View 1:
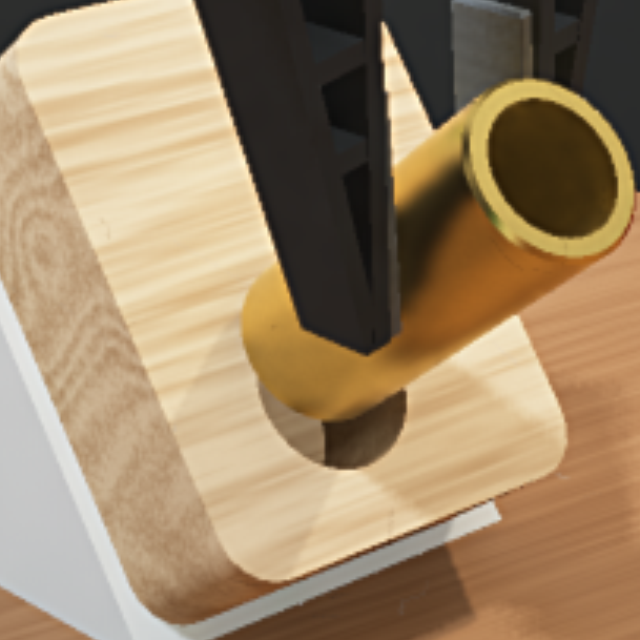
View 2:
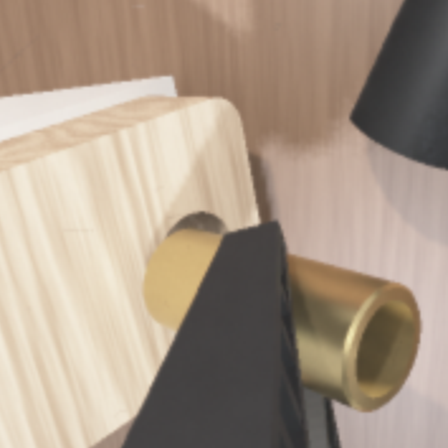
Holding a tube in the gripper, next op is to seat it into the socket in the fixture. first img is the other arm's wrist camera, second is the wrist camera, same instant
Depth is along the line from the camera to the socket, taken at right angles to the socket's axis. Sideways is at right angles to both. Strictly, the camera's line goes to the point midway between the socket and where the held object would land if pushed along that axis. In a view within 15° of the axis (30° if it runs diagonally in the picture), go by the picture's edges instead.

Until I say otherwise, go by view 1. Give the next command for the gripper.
Swing the tube's rear end 2° toward the bottom of the picture, pivoting on its tip. Shift the tube 0.6 cm toward the bottom of the picture. Then push it straight in.
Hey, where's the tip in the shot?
(318, 338)
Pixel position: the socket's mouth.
(332, 386)
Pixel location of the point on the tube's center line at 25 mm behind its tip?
(421, 264)
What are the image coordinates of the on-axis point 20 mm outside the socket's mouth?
(418, 334)
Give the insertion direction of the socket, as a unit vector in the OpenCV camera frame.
[-0.42, 0.32, 0.85]
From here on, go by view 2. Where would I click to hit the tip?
(186, 279)
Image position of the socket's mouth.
(197, 261)
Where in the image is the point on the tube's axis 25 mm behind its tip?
(269, 308)
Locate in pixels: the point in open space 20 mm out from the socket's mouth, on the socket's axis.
(263, 278)
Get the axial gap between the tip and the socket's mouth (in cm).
0.3
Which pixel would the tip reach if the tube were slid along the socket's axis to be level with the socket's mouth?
(178, 276)
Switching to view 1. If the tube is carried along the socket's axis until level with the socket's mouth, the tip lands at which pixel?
(308, 345)
